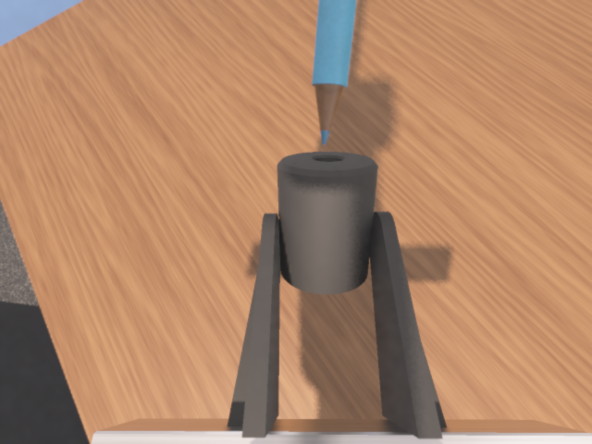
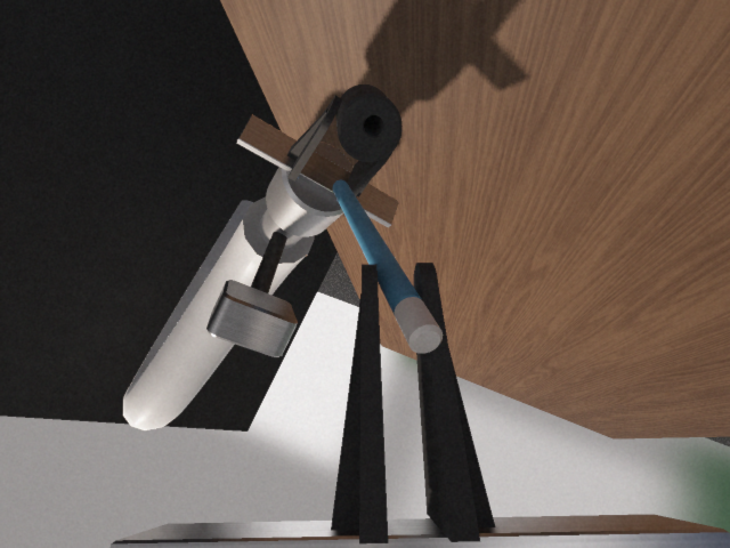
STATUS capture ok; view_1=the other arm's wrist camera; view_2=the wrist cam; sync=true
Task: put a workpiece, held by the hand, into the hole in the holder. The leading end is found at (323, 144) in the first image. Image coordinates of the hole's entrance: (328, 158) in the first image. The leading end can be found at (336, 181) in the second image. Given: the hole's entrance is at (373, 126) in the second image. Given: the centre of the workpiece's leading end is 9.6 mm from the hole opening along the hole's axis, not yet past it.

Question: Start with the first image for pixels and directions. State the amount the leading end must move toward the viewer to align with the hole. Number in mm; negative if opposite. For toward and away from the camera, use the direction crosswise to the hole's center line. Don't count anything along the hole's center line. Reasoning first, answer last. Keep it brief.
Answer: The first image: leading end at (323, 144), hole at (328, 158)
The second image: leading end at (336, 181), hole at (373, 126)
Let g be the gap along the axis, d the offset away from the first image's camera, and s the offset to the right in the first image
s ≈ -1.3 mm
In the first image it looks 3.1 mm out along the axis: 0.98 g + 0.19 d = 3.1
In the second image it looks -29.7 mm across the axis (right is positive): 0.91 d + 0.42 s = -29.7
Solving: g = 9.4 mm, d = -32.0 mm
Answer: -32.0
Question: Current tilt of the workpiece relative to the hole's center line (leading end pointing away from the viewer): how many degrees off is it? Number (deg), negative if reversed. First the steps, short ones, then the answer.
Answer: If it were straight, the workpiece would be seen about 81° from end-on
It's seen about 88° from end-on
Its tail end leans 88 - 81 = 7° away from the viewer, so its leading end points toward the viewer
Answer: -7
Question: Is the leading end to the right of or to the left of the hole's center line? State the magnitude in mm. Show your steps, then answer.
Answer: Leading end at (323, 144), hole at (328, 158)
Gap along the axis ≈ 9.6 mm
Pushed straight in, it lands at (322, 183)
Its miss has a component of 4.5 px to the left
Scale that way ≈ 3.38 px/mm
Offset = 4.5 / 3.38 = 1.3 mm
Answer: 1.3 mm left
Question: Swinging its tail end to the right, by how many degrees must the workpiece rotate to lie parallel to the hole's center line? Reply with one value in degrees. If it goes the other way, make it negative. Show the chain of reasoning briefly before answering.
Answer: Leading end at (323, 144)
20 mm back along its center line: (332, 51)
If it were straight, that would be at (326, 48)
The difference has a component of 6.4 px to the right
At about 4.65 px/mm, that's 6.4 / 4.65 = 1.4 mm
Its tail end leans asin(1.4 / 20) = 4° that way, so its leading end points to the left
Answer: -4
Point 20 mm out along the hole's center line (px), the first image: (330, 95)
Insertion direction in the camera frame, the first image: [0.01, 0.92, 0.39]
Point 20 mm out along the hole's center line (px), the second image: (378, 134)
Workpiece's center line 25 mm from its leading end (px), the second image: (344, 195)
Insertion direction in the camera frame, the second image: [-0.08, -0.53, 0.84]
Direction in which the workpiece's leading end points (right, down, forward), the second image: [-0.21, -0.47, 0.86]
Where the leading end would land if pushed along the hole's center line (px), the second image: (336, 175)
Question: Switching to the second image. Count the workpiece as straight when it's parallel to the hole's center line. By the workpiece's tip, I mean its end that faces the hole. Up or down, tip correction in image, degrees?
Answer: Up 3°
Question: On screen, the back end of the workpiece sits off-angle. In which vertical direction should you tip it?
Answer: Down
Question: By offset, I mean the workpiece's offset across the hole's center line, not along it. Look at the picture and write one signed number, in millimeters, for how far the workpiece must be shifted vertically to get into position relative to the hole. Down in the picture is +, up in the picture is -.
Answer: -25.1 mm
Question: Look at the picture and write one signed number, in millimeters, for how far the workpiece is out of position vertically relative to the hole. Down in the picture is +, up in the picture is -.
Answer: +25.1 mm
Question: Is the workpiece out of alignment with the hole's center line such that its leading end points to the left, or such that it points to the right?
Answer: Left
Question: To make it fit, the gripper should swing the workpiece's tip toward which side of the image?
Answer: Right
